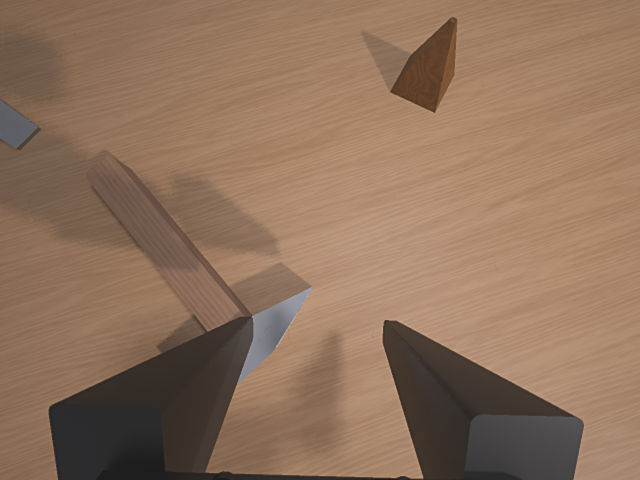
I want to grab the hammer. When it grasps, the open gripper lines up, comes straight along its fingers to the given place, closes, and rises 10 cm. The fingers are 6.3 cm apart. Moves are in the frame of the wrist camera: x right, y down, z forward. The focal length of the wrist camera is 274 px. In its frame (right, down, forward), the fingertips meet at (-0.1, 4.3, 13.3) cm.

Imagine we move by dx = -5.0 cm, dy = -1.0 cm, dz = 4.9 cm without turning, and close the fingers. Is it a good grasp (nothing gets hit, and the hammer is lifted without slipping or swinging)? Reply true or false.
false
